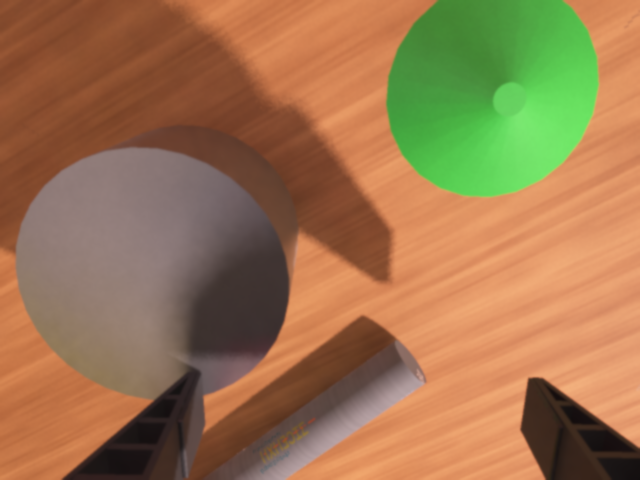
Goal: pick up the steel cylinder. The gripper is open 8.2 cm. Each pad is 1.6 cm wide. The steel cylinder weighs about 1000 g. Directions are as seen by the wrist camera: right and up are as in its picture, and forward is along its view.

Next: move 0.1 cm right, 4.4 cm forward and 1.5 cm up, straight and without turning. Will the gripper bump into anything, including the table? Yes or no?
Yes

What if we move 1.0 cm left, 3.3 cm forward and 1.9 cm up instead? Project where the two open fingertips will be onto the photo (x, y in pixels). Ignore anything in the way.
[196, 307] and [453, 311]
